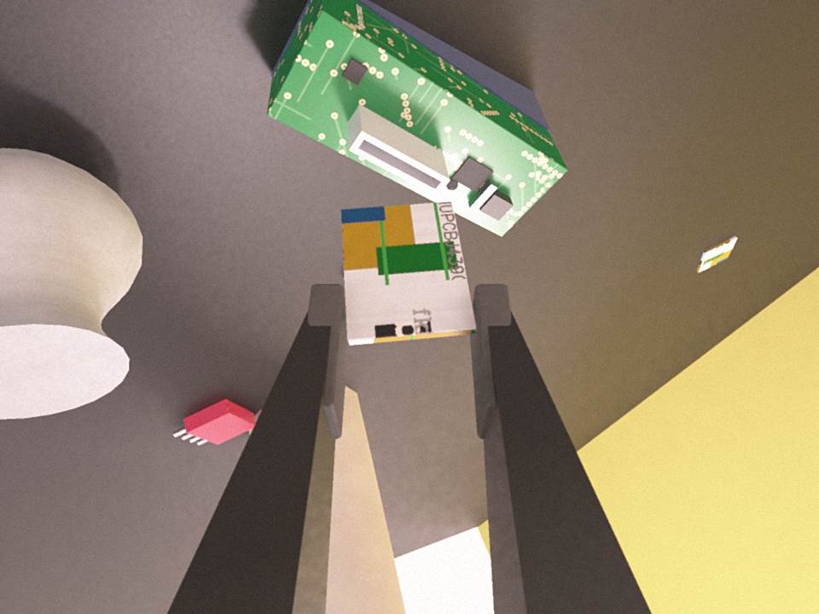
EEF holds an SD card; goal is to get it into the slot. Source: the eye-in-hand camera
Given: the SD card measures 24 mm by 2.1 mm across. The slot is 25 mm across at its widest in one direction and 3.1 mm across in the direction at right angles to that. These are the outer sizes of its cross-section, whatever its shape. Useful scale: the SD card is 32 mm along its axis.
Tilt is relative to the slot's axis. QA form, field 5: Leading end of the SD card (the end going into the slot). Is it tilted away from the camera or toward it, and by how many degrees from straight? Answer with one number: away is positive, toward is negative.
-11°
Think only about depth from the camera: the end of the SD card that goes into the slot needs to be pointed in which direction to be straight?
Away from the camera
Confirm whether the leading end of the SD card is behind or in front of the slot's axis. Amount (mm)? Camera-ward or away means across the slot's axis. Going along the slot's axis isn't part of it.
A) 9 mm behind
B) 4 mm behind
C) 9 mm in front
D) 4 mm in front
C
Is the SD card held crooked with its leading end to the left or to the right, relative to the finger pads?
left
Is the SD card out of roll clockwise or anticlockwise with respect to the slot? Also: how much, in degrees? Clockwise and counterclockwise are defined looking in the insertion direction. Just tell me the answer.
anticlockwise, 36 degrees
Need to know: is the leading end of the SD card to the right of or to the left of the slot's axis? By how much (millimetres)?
left, 3 mm
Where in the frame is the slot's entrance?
(401, 165)
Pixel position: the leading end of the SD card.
(396, 207)
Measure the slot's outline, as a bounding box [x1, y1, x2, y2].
[357, 139, 442, 189]
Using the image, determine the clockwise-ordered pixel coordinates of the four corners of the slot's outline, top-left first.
(363, 139), (442, 181), (435, 189), (357, 148)
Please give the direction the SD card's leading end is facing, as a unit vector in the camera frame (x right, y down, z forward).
[-0.10, -0.85, 0.52]
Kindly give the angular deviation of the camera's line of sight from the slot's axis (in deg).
34 degrees
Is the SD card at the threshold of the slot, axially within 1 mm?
no
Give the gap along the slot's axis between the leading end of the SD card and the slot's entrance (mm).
29 mm
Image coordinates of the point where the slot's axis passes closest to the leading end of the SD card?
(412, 237)
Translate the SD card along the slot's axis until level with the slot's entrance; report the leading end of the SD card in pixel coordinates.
(386, 136)
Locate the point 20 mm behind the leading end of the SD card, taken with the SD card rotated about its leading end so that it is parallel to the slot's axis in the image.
(405, 271)
